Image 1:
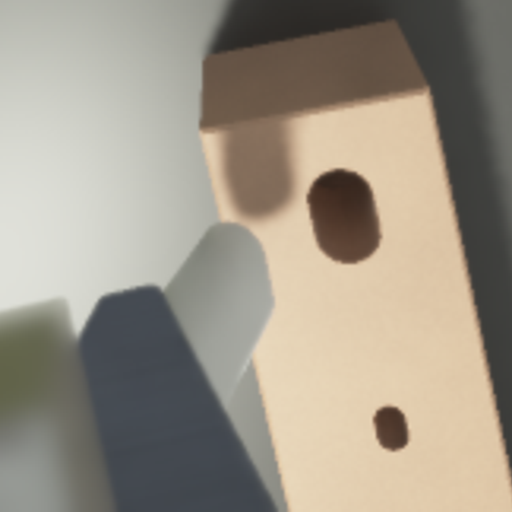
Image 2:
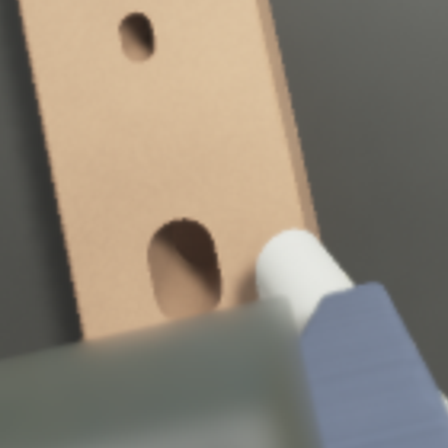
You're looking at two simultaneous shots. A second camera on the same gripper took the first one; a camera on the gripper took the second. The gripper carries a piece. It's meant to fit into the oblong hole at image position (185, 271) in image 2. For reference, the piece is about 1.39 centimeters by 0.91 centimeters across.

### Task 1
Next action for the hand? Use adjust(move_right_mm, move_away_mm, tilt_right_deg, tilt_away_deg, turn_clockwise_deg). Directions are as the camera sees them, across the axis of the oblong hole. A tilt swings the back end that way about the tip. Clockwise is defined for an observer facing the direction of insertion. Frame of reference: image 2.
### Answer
adjust(-14.2, 4.7, -21, 0, 0)
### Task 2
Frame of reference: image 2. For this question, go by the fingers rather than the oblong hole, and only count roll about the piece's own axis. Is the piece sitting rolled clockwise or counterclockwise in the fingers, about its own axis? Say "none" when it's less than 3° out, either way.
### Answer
none
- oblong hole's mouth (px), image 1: (344, 216)
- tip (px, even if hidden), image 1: (239, 272)
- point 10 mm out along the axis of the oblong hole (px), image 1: (354, 263)
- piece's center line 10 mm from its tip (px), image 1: (211, 316)
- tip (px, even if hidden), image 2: (291, 281)
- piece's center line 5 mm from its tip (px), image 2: (304, 300)
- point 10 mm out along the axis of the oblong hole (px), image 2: (174, 306)
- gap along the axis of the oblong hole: 9.6 mm
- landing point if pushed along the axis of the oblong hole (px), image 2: (292, 249)
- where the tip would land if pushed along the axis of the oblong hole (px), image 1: (238, 227)
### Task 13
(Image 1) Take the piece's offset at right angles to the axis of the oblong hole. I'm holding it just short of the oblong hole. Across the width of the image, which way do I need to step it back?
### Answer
To the right.
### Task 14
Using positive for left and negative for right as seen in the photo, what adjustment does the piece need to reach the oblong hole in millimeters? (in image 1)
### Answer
-15.0 mm
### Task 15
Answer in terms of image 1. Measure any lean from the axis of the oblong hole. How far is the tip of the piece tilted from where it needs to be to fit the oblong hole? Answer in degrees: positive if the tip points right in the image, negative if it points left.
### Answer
+20°
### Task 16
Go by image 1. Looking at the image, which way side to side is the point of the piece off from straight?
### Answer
Right
